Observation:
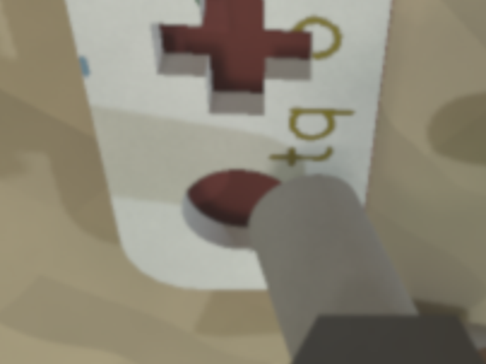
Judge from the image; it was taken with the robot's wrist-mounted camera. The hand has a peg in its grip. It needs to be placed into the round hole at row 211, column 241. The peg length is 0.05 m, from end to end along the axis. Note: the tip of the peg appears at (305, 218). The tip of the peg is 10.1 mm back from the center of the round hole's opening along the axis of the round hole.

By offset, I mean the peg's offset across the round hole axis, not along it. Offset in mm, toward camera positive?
9.4 mm
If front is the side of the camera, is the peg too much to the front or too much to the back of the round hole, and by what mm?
Too much to the front, 9.4 mm.
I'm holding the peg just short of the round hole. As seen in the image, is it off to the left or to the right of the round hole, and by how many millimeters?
To the right, 11.7 mm
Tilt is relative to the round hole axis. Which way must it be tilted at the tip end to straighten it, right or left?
right
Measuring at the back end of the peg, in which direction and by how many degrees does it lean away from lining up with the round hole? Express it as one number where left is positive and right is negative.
-15.7°
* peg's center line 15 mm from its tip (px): (331, 280)
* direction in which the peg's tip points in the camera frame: [-0.36, -0.64, 0.68]
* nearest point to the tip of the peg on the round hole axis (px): (238, 251)
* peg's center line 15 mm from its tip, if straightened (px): (305, 286)
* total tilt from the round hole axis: 16.1 deg
